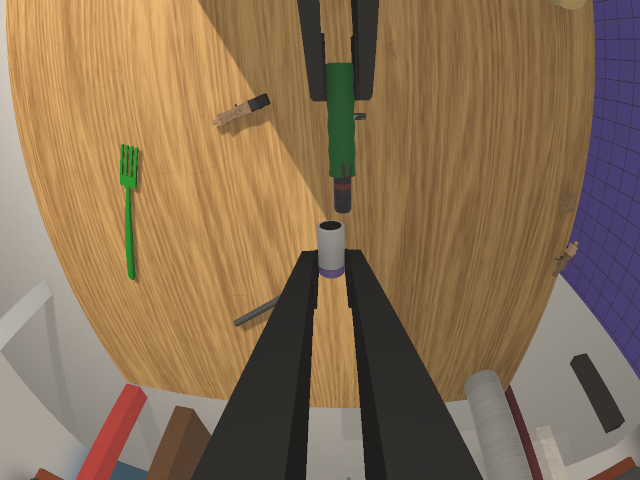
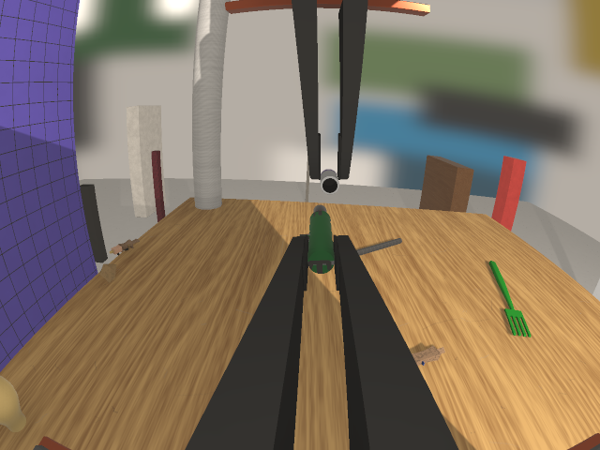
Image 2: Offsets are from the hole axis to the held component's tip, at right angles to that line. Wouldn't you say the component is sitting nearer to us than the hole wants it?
No
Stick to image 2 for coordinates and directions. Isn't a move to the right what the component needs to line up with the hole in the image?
Yes
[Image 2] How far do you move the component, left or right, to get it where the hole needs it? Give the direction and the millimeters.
8 mm right
